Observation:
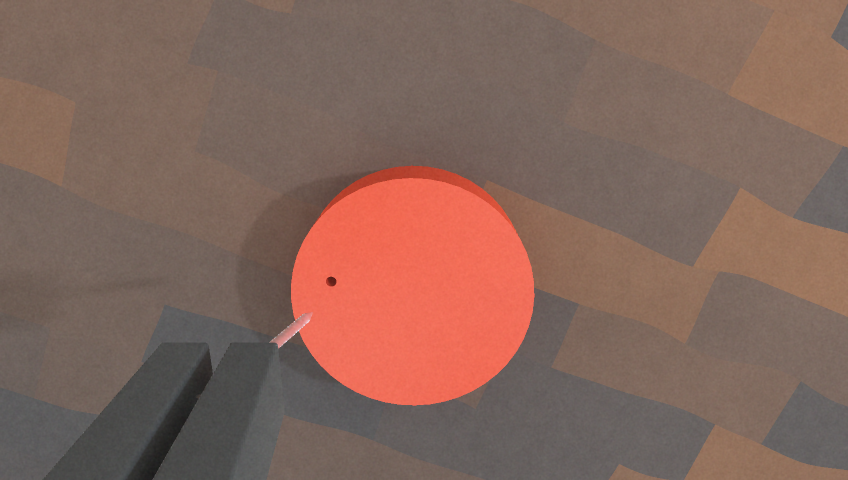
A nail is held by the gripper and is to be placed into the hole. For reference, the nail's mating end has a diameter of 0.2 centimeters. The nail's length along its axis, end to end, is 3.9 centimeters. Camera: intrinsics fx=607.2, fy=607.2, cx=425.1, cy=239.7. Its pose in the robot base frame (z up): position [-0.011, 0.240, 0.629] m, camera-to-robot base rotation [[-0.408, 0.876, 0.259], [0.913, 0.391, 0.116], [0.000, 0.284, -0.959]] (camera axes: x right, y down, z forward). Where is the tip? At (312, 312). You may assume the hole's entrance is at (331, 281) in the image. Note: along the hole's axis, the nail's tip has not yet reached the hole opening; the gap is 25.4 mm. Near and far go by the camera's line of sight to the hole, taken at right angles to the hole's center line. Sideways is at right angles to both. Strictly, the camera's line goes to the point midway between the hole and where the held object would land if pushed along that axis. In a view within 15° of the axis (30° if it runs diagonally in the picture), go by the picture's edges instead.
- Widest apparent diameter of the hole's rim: 11 px
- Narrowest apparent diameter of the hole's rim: 10 px
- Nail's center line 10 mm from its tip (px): (289, 331)
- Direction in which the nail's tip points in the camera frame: [0.26, -0.26, 0.93]
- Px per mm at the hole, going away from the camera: 3.7
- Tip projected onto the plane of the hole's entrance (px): (330, 271)
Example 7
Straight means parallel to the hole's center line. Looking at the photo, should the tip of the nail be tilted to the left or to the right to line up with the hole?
To the left.
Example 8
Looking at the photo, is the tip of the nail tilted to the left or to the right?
To the right.
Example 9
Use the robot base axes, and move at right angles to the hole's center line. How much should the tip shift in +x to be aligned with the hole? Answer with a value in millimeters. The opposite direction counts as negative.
2.4
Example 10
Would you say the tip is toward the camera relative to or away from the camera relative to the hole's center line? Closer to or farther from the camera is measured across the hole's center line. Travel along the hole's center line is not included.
Toward
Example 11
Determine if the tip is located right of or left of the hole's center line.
Left
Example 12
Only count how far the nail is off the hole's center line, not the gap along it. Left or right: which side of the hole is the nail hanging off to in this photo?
left
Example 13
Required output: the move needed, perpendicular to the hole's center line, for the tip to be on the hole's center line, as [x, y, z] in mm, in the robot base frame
[2.4, 1.1, 0.0]
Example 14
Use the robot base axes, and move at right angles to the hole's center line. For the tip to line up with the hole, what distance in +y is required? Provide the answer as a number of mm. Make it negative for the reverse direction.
1.1
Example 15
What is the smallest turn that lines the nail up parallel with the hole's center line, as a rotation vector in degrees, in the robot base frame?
[-14, -5, 0]
